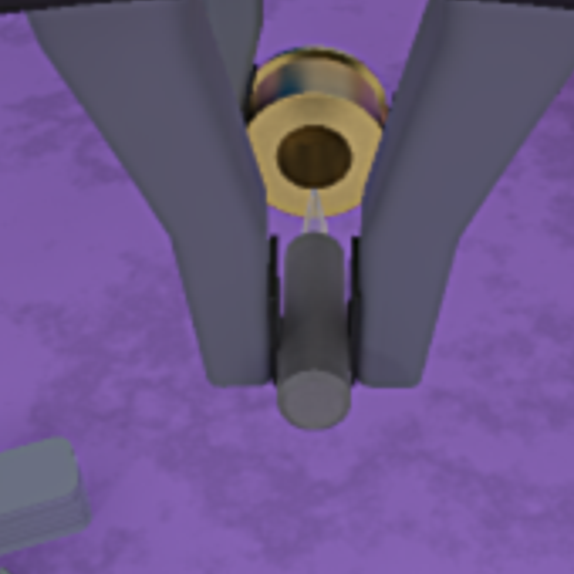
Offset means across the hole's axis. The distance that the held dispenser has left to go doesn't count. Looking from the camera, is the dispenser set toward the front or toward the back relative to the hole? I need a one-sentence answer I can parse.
It is set toward the back.
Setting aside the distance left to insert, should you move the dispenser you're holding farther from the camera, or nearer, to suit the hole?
Nearer
